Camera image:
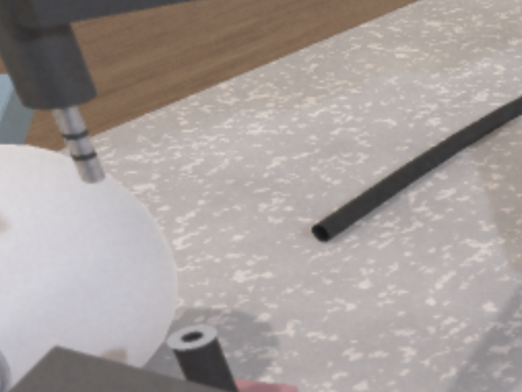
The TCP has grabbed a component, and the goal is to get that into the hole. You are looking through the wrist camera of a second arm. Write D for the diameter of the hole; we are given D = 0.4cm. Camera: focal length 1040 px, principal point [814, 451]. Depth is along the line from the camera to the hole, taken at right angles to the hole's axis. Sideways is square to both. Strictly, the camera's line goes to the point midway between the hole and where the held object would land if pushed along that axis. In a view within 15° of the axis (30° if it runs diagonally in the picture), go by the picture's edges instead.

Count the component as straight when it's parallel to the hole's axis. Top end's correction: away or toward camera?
away

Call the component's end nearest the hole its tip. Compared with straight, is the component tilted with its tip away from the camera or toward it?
It's tilted with its tip away from the camera.

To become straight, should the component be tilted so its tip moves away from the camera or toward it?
It should be tilted so its tip moves toward the camera.

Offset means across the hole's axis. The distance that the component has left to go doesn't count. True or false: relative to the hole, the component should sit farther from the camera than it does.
True

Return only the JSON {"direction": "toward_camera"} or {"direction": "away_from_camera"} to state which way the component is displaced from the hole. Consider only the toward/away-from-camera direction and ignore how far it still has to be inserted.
{"direction": "toward_camera"}

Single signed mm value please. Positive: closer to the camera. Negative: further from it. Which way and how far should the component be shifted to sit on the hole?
-1.8

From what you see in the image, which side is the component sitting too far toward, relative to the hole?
The left

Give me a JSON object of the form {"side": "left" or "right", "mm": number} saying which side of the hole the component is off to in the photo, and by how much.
{"side": "left", "mm": 4.3}

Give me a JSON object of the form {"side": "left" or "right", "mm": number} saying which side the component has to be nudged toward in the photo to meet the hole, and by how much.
{"side": "right", "mm": 4.3}
